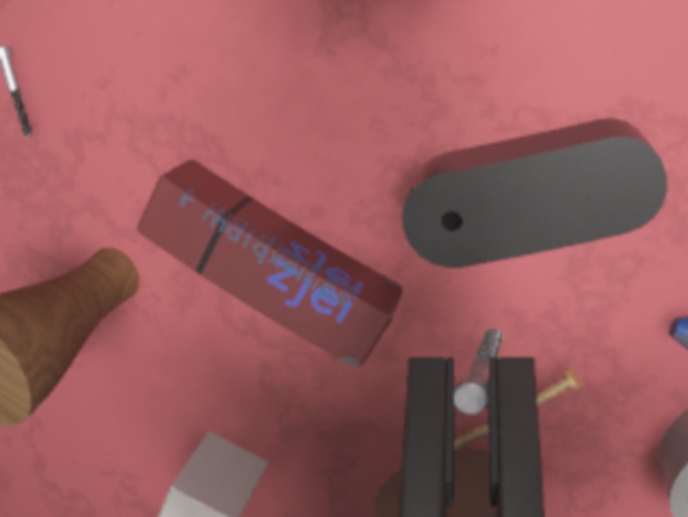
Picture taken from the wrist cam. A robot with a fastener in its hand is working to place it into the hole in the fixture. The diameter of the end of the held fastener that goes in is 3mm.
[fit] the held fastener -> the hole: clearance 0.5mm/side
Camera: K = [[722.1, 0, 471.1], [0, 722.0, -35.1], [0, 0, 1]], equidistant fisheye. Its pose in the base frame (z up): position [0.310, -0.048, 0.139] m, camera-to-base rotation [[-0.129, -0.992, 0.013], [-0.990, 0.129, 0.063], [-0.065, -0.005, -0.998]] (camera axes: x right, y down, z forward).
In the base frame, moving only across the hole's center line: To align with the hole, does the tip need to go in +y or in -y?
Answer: +y
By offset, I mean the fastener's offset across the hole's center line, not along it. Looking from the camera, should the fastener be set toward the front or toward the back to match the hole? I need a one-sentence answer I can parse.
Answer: It should be set toward the front.
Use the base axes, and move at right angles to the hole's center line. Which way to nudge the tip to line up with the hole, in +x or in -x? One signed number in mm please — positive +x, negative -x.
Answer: 13
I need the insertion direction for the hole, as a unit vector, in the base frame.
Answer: [0.00, 0.00, -1.00]
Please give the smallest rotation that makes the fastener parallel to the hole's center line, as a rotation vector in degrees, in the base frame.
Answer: [5, -6, 0]
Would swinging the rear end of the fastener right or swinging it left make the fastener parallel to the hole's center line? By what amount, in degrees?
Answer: right, 6.6°
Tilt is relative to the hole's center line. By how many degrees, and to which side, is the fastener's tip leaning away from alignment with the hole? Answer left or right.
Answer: 6.6 degrees, right
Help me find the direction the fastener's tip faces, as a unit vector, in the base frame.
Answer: [-0.11, -0.09, -0.99]
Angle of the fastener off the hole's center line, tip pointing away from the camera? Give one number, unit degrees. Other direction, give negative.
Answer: 4.7
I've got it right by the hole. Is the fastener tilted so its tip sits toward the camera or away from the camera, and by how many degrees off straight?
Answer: Tip away from the camera, 4.7°
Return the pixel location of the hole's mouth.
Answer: (451, 221)
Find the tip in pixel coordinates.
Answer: (493, 336)
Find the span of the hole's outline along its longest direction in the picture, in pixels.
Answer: 22 px
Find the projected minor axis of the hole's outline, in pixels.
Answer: 20 px
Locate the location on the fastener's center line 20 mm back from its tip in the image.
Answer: (472, 394)
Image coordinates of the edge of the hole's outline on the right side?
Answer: (462, 222)
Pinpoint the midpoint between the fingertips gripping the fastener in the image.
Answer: (471, 375)
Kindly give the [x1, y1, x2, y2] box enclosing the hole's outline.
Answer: [441, 211, 462, 231]
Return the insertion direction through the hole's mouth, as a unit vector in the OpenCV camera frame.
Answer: [0.06, 0.01, 1.00]
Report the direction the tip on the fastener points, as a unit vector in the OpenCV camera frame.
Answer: [0.17, 0.10, 0.98]
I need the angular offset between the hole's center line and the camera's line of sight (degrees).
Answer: 20.7°
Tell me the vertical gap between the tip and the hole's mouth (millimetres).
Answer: 21 mm
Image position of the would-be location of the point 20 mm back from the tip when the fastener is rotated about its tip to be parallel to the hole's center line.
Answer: (487, 407)
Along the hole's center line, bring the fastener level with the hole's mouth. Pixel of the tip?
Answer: (497, 281)
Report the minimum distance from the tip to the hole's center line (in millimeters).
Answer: 14 mm
